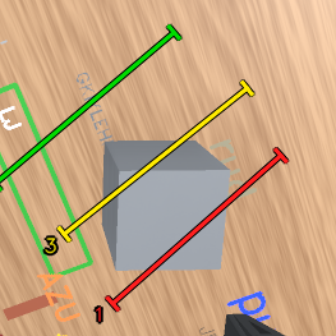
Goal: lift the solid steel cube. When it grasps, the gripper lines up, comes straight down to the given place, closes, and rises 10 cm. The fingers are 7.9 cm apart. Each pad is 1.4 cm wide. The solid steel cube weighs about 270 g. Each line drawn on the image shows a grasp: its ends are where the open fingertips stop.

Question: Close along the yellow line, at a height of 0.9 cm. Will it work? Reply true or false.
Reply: true
